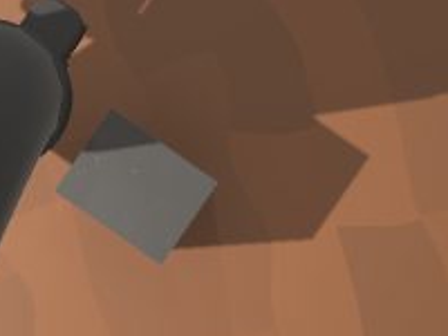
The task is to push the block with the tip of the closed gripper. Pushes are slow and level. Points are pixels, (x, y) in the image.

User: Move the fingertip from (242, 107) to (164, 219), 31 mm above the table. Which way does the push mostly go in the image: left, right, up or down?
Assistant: down

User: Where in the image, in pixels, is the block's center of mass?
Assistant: (135, 182)

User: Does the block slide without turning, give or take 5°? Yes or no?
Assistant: No
